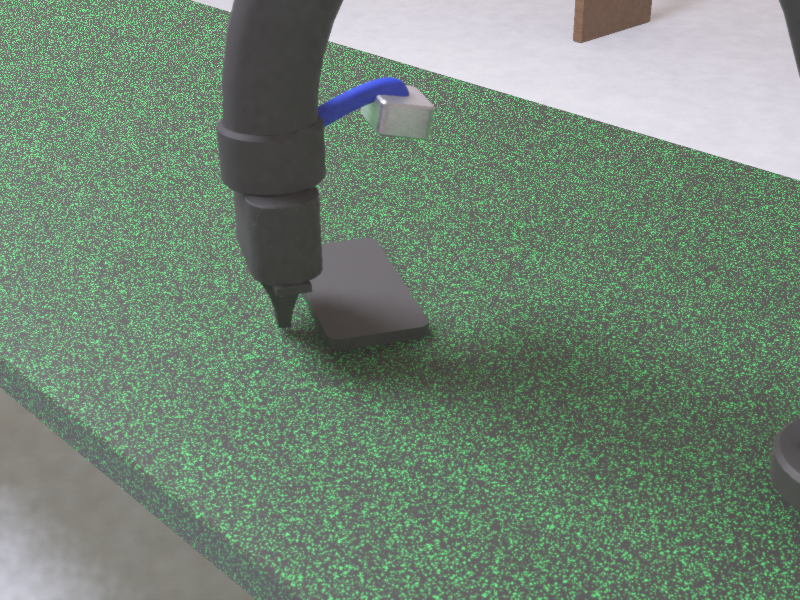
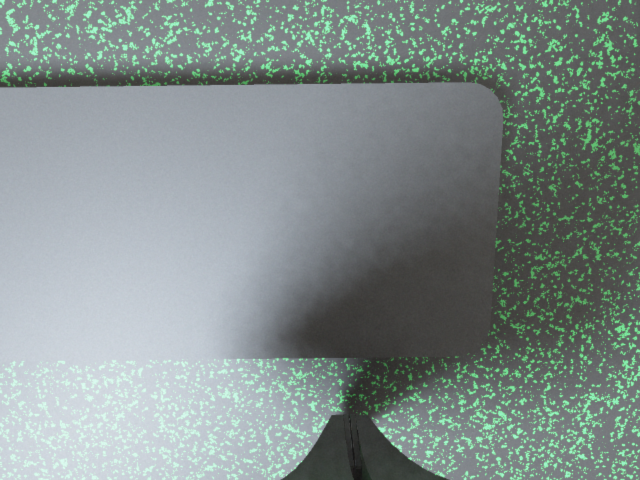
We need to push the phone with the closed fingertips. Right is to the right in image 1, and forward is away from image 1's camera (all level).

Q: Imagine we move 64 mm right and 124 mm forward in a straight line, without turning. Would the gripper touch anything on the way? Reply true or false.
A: true
